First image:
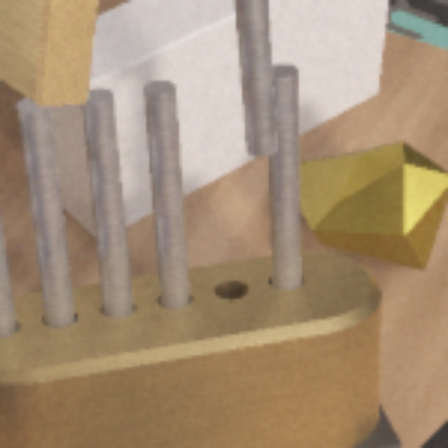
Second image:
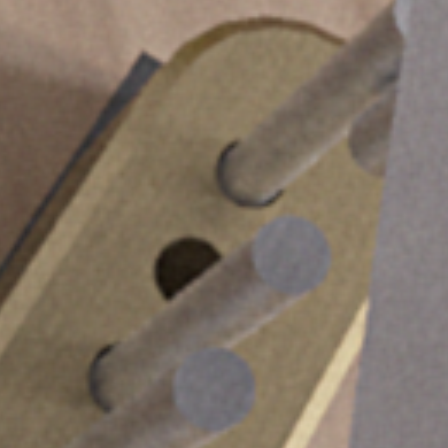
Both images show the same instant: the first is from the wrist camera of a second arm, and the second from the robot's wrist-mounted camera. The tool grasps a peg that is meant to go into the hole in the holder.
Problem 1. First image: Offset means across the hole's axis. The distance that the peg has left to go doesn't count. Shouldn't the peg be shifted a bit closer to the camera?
No
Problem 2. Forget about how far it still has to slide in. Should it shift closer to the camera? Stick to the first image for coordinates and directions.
No
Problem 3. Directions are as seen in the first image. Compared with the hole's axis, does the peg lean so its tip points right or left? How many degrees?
2° right
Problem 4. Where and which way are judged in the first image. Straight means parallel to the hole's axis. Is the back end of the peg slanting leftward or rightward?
It slants leftward.
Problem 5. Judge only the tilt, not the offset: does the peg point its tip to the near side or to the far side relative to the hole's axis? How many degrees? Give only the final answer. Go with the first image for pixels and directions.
1° to the far side
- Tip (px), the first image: (262, 148)
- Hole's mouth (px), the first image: (231, 289)
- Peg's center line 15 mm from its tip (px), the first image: (255, 63)
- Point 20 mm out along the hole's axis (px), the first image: (226, 187)
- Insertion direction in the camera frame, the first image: [0.02, 0.80, 0.61]
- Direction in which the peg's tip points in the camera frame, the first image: [0.06, 0.78, 0.62]
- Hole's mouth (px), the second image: (191, 273)
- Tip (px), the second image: (382, 143)
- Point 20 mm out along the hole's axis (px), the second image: (270, 207)
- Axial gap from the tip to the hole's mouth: 28.0 mm
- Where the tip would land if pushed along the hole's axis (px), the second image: (260, 240)
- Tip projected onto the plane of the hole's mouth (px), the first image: (266, 295)
